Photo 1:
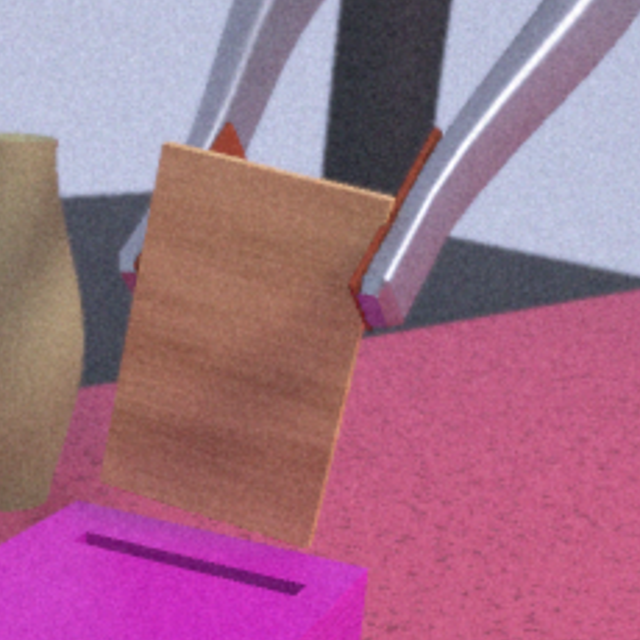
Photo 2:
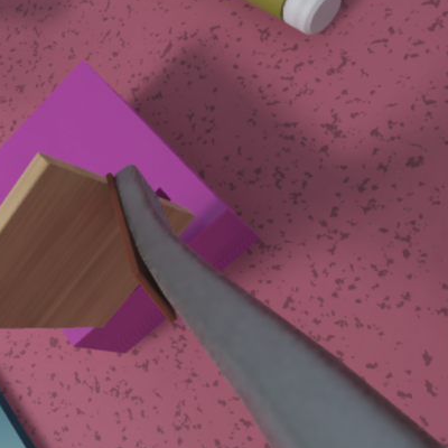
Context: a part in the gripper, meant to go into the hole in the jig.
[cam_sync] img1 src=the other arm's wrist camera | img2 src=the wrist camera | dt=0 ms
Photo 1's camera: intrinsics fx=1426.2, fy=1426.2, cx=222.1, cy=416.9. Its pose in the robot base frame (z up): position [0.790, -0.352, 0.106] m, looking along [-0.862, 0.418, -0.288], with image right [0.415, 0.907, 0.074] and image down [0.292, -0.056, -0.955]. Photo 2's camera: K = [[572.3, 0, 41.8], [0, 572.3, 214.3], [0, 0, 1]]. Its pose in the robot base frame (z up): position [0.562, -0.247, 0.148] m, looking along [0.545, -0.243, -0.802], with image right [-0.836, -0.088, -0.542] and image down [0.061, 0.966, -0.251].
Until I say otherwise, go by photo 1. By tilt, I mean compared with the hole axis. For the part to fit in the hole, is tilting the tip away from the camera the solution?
No

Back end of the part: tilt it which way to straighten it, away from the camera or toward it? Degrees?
Away from the camera, 2°

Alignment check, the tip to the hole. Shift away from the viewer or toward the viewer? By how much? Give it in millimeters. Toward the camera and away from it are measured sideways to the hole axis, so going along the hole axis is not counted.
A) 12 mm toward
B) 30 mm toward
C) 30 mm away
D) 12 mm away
A

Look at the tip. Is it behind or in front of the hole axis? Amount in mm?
12 mm behind

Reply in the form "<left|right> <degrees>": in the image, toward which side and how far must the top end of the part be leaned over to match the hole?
left 7

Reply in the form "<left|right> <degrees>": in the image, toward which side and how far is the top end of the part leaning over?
right 7

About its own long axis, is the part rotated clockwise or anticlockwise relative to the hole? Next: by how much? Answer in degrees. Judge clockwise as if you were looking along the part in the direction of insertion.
6° anticlockwise

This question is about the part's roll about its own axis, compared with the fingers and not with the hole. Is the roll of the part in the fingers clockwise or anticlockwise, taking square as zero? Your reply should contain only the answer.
anticlockwise
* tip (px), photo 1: (204, 513)
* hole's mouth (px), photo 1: (186, 562)
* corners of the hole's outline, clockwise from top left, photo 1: (71, 540), (86, 531), (306, 585), (294, 596)
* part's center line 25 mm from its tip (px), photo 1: (238, 352)
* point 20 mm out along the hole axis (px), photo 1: (196, 425)
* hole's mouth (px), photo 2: (111, 243)
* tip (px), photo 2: (143, 269)
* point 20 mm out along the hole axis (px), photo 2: (69, 223)
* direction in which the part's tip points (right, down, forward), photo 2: [0.61, 0.15, 0.78]
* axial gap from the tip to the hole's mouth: 3 mm
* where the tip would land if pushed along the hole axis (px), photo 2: (149, 271)
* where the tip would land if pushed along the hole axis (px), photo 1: (202, 532)

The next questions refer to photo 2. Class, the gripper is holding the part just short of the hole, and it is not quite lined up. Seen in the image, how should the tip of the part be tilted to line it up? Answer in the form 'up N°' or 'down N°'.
down 7°
